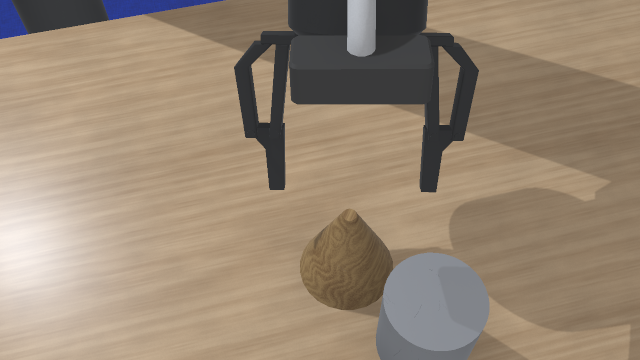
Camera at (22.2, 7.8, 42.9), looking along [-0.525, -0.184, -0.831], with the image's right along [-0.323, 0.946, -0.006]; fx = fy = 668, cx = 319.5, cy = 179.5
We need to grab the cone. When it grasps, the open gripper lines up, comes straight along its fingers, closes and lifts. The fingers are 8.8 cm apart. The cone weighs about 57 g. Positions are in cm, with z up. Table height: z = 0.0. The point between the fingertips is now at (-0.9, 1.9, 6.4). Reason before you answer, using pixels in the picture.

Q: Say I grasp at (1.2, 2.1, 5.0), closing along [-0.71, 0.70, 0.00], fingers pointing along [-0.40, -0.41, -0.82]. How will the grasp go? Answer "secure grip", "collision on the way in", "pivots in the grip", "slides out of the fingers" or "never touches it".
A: Open fingertips: (283, 252) and (403, 199)
Their height above the table: 5.0 cm
Way in: clear.
The fingers overlap it by 2.3 cm from their tips.
Width at the pads: 2.7 cm
Once gripped, the pads press on it about 20° from head-on.
Weight: about 57 g
Center of mass: (347, 252)
The pads can hold that.
Answer: secure grip
